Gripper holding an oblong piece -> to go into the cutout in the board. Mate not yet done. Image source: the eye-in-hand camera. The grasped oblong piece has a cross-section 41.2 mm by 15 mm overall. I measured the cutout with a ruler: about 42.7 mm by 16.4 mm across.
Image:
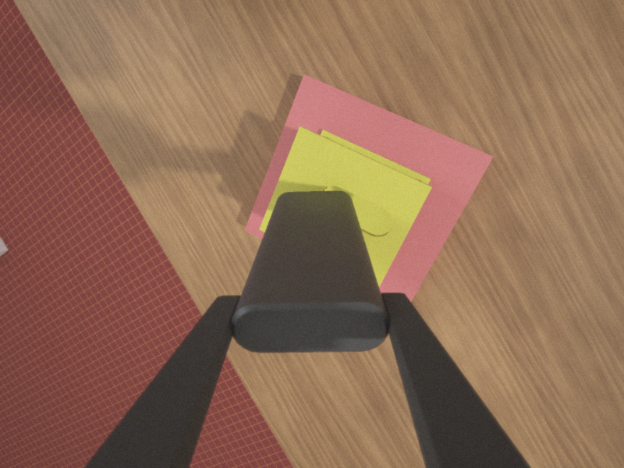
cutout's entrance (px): [355, 211]
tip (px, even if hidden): [314, 204]
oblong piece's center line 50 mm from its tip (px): [313, 236]
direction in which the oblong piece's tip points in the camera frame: [0.02, -0.34, 0.94]

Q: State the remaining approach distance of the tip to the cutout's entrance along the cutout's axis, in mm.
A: Unclear when looking along the axis: roughly 0 to 18 mm. A look from the side would settle it.
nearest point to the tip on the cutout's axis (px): [353, 213]
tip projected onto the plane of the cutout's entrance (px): [317, 202]

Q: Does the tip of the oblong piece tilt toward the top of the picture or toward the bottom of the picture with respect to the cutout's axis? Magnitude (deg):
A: up, 7°

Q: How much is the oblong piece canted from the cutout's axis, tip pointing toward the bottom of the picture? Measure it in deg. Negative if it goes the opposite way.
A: -7

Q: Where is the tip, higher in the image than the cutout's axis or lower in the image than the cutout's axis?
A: higher

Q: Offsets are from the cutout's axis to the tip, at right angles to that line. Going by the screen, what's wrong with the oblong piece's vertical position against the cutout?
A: It's high

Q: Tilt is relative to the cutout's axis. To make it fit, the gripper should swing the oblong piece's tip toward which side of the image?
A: Right

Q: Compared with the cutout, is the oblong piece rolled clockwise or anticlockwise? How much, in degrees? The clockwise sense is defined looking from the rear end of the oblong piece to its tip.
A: anticlockwise, 24°

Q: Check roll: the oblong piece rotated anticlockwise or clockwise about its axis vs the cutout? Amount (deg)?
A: anticlockwise, 24°
